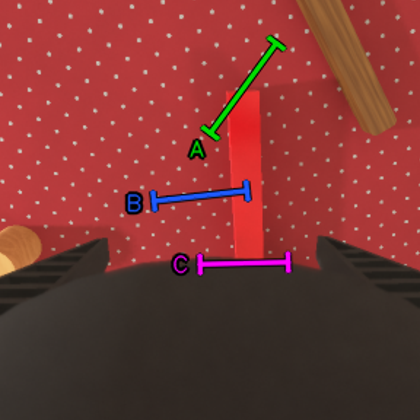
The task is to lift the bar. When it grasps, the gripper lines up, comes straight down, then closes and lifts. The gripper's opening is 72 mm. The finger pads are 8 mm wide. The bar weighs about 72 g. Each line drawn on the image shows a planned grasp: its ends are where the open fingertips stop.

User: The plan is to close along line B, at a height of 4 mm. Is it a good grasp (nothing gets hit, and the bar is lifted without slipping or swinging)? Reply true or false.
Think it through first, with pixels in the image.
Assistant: Open fingertips: [153, 201] and [247, 190]
Way in: a finger hits the bar at [254, 195].
Answer: false
